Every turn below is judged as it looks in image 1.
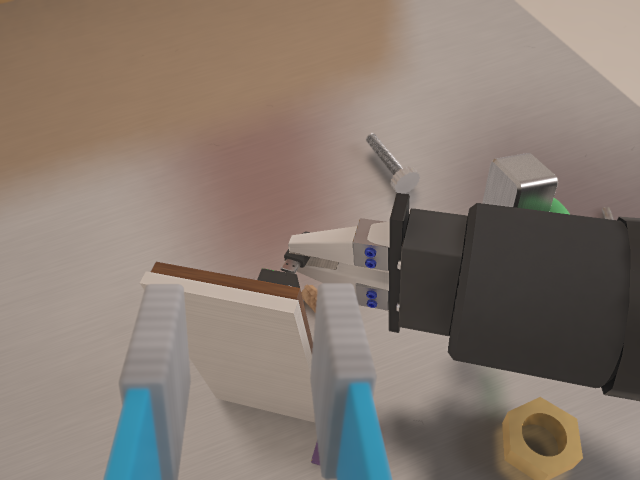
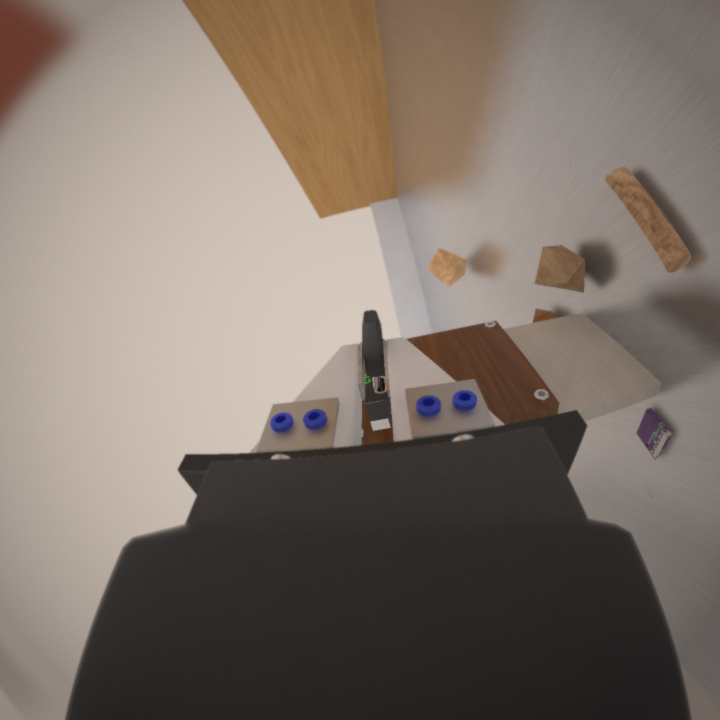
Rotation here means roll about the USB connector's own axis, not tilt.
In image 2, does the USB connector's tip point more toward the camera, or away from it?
Away
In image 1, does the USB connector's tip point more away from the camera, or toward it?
Toward
